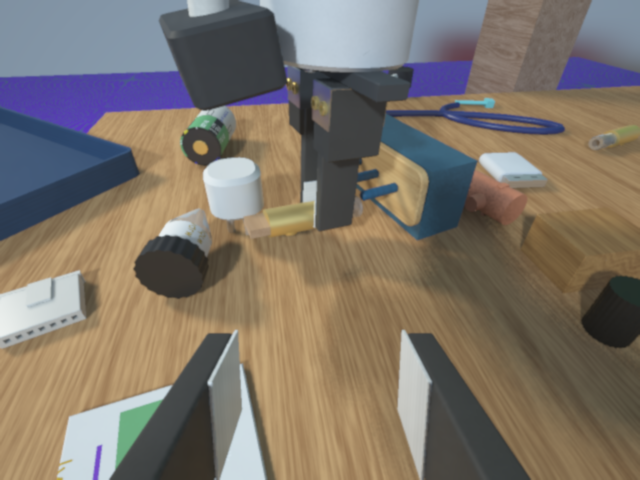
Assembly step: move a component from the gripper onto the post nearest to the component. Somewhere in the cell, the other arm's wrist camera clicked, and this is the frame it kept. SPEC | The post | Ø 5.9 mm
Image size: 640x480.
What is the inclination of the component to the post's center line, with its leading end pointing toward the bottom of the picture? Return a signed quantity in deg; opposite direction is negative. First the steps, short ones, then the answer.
Leading end at x=357, y=206
50 mm back along its center line: x=275, y=221
If it were straight, that would be at x=277, y=228
The difference has a component of 6.7 px toward the top of the picture
At about 1.88 px/mm, that's 6.7 / 1.88 = 3.6 mm
Its rear end leans asin(3.6 / 50) = 4° that way, so its leading end points toward the bottom of the picture
Answer: 4

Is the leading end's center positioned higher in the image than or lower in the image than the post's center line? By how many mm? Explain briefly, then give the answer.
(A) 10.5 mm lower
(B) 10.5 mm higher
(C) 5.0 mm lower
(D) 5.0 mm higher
Leading end at x=357, y=206, post at x=361, y=196
Gap along the axis ≈ 1.1 mm
Pushed straight on, it lands at x=359, y=205
Its miss has a component of 8.7 px toward the bottom of the picture
Scale that way ≈ 1.73 px/mm
Offset = 8.7 / 1.73 = 5.0 mm
Answer: C

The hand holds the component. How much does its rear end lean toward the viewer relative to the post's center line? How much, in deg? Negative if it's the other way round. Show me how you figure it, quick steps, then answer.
If it were straight, the component would be seen about 62° from end-on
It's seen about 63° from end-on
Its rear end leans 63 - 62 = 1° away from the viewer, so its leading end points toward the viewer
Answer: -1

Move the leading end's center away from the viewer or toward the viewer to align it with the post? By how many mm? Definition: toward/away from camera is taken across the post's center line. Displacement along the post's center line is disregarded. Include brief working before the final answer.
Leading end at x=357, y=206, post at x=361, y=196
Gap along the axis ≈ 1.1 mm
Pushed straight on, it lands at x=359, y=205
Its miss has a component of 4.1 px away from the viewer
Scale that way ≈ 0.84 px/mm
Offset = 4.1 / 0.84 = 4.9 mm
Answer: Toward, 4.9 mm
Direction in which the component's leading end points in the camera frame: [0.92, -0.20, 0.34]
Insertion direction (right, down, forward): [0.90, -0.27, 0.35]
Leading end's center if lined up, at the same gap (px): x=359, y=196
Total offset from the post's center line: 7.0 mm
